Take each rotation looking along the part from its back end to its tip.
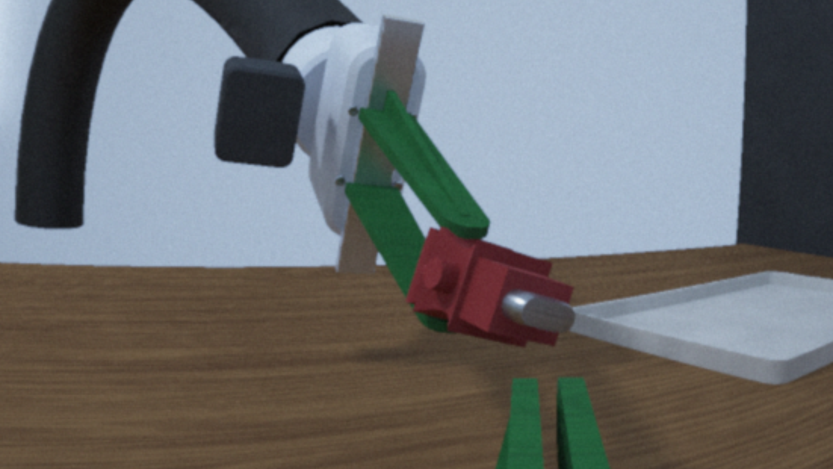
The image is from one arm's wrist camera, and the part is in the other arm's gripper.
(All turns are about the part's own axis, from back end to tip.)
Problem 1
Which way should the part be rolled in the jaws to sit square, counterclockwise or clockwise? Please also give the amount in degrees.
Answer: clockwise, 16°
